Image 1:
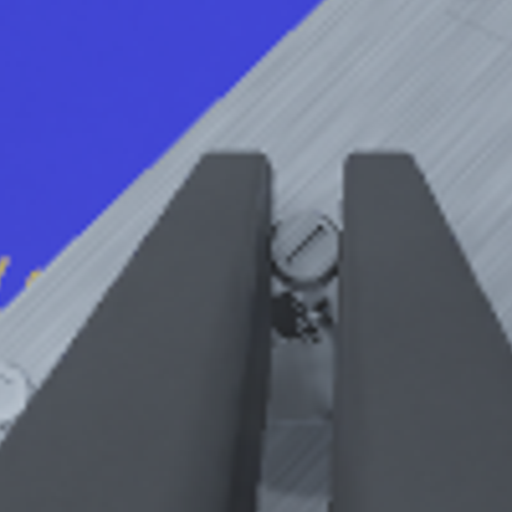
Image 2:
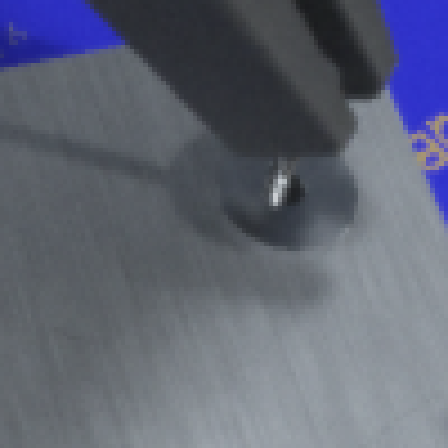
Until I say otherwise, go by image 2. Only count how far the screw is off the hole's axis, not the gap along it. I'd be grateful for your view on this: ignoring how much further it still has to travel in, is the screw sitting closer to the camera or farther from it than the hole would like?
closer
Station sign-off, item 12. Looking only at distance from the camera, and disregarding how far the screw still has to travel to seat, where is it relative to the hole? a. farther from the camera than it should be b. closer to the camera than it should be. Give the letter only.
b
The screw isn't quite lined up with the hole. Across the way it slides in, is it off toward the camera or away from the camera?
toward
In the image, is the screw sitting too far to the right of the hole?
No
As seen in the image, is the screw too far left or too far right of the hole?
Too far left
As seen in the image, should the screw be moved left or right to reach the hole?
Right
